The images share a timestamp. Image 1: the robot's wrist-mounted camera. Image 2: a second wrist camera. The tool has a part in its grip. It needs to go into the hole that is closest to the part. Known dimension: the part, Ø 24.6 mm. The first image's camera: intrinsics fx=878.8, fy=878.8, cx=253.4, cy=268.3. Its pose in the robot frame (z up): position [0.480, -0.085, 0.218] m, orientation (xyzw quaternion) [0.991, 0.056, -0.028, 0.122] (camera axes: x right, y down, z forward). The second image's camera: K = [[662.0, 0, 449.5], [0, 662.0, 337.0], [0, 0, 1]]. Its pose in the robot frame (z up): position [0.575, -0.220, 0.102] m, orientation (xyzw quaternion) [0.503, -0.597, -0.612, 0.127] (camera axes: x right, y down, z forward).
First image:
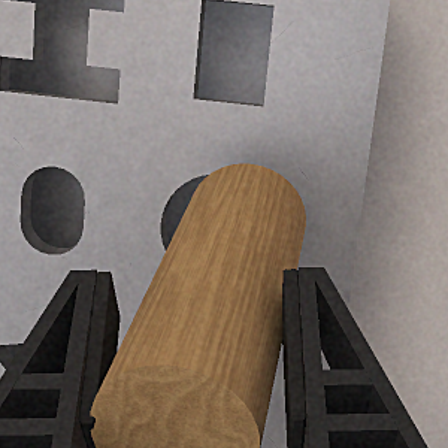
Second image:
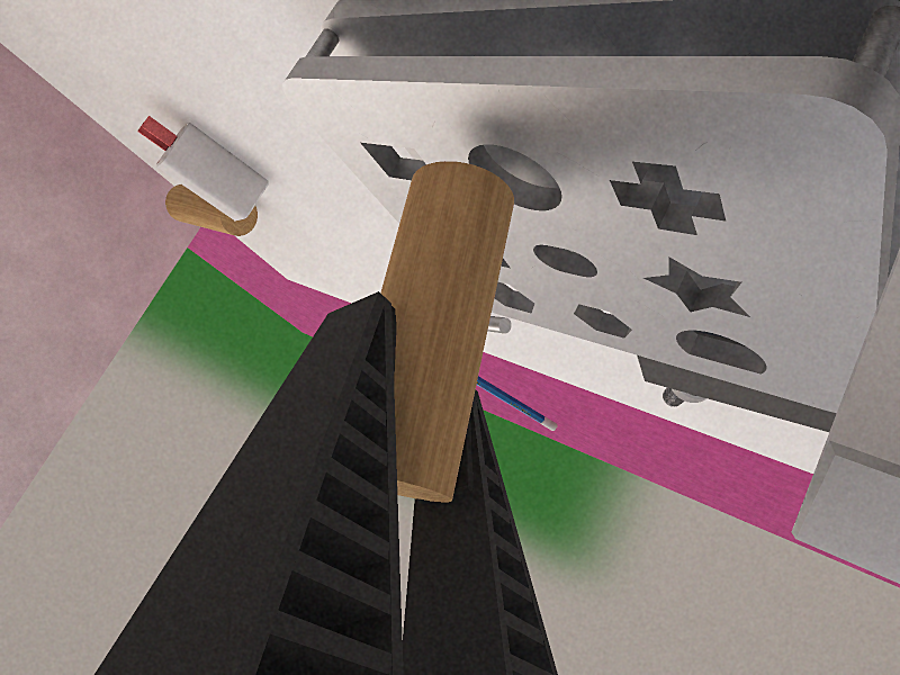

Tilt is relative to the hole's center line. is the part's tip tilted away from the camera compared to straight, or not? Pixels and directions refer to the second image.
yes
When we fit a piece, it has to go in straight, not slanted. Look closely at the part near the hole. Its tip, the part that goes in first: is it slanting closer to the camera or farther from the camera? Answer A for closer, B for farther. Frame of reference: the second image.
B
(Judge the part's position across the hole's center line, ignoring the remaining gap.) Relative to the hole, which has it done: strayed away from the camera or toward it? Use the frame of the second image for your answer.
toward
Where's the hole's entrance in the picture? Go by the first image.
[216, 230]
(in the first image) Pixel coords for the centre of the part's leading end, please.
[247, 218]
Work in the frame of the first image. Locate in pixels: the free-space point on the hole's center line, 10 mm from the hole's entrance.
[211, 239]
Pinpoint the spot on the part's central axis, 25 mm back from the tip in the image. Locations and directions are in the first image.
[227, 278]
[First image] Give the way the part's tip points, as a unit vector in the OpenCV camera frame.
[0.14, -0.49, 0.86]
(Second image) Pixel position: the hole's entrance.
[514, 179]
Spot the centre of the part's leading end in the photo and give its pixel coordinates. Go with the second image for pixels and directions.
[462, 193]
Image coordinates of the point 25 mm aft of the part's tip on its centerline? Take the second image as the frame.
[439, 288]
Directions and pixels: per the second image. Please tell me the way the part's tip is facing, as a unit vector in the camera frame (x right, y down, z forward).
[0.21, -0.92, 0.34]
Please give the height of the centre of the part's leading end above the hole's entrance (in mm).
10.6
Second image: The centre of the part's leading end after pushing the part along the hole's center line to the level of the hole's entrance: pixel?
[483, 157]
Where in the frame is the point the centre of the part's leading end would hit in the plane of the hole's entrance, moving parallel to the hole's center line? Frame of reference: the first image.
[251, 209]
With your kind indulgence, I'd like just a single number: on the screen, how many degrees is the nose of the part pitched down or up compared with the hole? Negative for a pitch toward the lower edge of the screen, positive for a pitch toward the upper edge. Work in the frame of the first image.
+16°
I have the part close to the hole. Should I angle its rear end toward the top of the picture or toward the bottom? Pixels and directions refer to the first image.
Top
